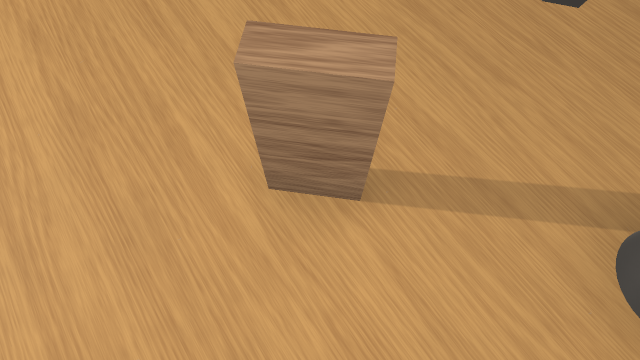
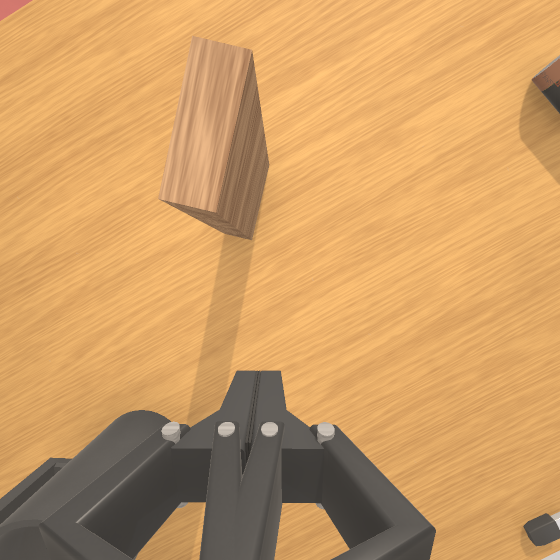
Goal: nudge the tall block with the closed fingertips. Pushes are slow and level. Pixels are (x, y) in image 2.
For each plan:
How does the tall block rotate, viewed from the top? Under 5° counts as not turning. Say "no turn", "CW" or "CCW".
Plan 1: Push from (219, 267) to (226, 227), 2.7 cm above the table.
no turn
